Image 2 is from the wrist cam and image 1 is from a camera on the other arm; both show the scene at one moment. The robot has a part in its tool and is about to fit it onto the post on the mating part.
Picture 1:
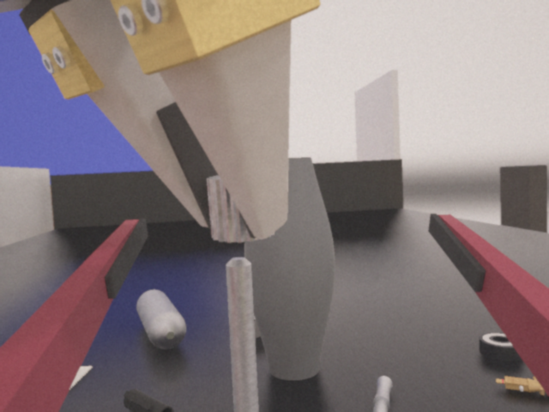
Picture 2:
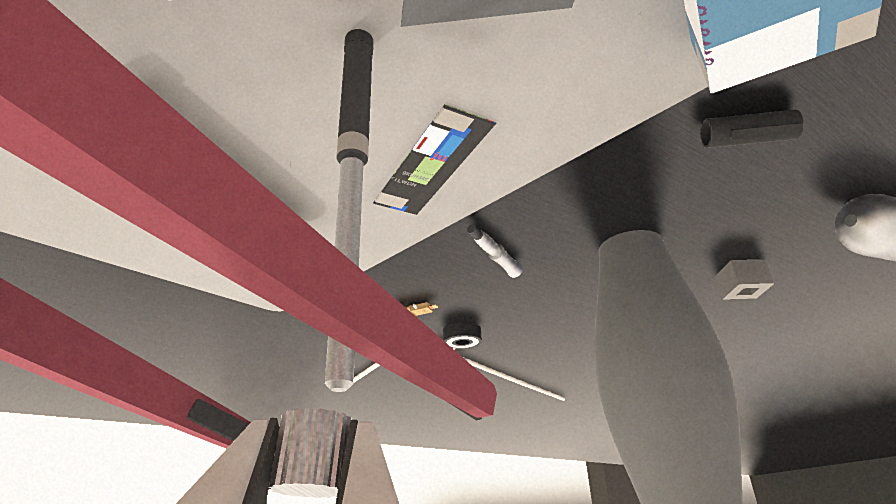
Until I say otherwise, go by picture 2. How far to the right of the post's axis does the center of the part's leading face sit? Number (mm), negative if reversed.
-3.9
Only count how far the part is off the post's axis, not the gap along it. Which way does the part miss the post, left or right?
left
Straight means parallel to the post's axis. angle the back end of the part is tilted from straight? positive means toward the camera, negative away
+4°
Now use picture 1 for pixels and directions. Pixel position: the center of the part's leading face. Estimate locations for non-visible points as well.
(243, 234)
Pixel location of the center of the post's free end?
(238, 258)
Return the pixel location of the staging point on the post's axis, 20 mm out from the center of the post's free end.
(233, 177)
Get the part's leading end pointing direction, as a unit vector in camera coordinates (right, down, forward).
[0.07, 0.99, 0.16]
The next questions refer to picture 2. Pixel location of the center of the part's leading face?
(318, 419)
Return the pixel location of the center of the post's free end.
(338, 389)
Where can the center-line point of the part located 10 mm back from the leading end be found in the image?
(311, 469)
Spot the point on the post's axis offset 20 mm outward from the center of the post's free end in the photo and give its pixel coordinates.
(332, 489)
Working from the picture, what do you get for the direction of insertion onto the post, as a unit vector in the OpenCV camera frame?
[-0.04, -0.87, 0.50]
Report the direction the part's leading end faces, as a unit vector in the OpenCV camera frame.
[0.02, -0.83, 0.56]
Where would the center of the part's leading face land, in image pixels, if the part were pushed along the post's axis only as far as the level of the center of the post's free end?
(320, 389)
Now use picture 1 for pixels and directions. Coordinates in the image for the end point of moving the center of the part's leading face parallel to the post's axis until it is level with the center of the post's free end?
(245, 260)
